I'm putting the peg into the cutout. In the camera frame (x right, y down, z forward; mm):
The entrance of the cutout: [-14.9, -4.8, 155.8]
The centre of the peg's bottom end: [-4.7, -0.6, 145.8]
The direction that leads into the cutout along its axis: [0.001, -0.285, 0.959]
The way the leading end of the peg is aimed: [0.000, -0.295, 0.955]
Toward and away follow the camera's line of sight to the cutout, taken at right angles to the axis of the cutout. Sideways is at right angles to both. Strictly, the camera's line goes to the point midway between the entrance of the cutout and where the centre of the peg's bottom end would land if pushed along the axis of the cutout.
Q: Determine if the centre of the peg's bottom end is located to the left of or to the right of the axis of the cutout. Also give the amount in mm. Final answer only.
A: 10.3 mm right

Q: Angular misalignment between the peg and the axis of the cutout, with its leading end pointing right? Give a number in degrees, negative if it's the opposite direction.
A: 0

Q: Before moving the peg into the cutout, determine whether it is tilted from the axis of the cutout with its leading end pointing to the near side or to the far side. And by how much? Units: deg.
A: 1° to the near side
